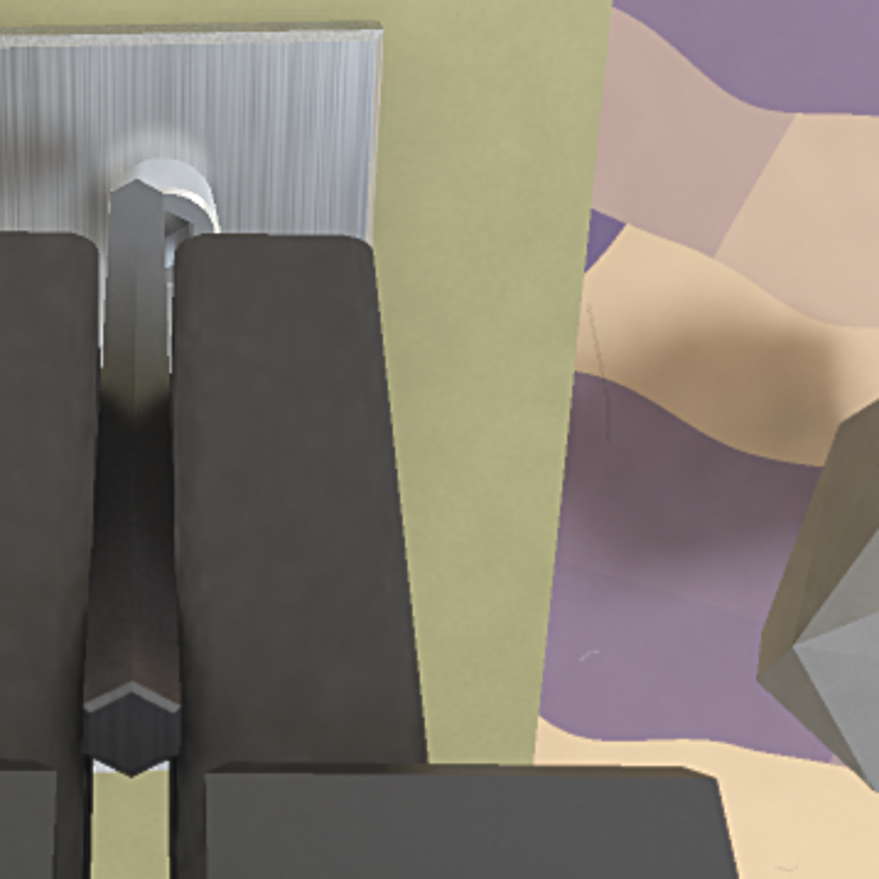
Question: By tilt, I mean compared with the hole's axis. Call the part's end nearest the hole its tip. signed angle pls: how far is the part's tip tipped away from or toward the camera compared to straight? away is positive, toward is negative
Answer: +6°

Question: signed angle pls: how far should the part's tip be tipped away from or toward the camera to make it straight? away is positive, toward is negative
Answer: -6°

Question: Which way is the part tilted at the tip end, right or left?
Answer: Right

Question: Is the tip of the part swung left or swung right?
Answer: It's swung right.

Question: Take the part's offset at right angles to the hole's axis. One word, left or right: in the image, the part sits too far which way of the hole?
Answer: left

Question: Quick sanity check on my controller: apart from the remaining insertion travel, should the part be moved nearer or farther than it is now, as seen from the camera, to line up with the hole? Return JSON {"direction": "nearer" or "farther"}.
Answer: {"direction": "farther"}

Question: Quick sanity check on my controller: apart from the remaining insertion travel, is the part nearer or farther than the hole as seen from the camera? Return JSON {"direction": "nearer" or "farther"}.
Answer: {"direction": "nearer"}
